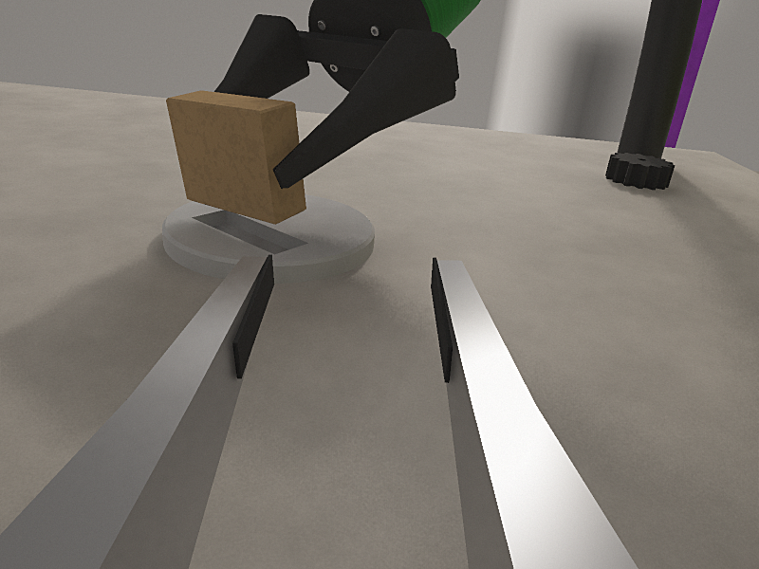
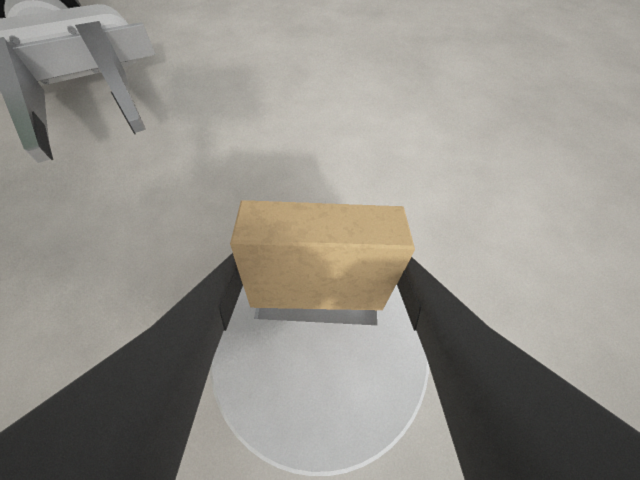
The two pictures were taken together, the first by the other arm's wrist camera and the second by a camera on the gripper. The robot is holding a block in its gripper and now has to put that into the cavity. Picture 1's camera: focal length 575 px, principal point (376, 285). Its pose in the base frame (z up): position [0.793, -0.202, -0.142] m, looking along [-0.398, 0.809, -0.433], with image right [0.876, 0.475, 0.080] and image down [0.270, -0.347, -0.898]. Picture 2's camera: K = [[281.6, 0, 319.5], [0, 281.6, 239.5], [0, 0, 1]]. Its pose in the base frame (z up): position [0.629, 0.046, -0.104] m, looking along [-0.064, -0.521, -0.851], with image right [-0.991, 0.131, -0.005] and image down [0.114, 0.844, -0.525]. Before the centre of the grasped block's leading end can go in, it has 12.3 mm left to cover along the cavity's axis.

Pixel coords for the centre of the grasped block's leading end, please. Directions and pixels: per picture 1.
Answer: (244, 205)
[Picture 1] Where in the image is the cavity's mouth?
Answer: (248, 229)
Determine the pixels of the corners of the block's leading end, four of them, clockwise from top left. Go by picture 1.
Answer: (189, 200), (219, 188), (303, 210), (275, 224)
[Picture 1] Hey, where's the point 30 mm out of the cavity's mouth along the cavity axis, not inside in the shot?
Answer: (246, 167)
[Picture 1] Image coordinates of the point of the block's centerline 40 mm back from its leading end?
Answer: (230, 117)
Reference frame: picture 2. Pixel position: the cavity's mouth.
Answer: (316, 301)
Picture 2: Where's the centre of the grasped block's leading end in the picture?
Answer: (317, 290)
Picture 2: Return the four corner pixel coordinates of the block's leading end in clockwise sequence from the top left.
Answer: (258, 272), (375, 275), (380, 309), (252, 306)
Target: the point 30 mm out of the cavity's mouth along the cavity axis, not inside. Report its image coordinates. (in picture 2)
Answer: (315, 276)
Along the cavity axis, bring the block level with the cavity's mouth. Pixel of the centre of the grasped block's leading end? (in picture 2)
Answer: (317, 299)
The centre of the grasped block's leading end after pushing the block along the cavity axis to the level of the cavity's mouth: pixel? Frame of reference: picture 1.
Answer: (245, 230)
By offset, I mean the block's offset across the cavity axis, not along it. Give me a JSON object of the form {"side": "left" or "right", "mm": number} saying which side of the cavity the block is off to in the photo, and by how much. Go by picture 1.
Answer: {"side": "left", "mm": 1.2}
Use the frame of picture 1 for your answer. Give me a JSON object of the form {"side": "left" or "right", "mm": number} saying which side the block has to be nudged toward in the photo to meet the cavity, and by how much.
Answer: {"side": "right", "mm": 1.2}
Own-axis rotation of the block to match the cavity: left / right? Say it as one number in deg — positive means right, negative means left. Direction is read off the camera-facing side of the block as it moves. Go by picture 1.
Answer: -3
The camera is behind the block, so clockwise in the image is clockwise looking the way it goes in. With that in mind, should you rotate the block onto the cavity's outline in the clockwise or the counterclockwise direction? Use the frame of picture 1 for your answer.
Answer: Rotate it in the clockwise direction.
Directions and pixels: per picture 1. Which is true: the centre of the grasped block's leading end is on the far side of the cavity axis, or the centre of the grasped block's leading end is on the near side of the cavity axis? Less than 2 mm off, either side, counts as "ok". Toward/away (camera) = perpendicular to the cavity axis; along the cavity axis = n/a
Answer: ok
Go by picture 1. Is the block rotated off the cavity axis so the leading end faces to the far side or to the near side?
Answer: far side
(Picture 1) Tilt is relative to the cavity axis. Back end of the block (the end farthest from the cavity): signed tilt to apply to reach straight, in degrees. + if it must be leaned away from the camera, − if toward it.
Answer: 2°
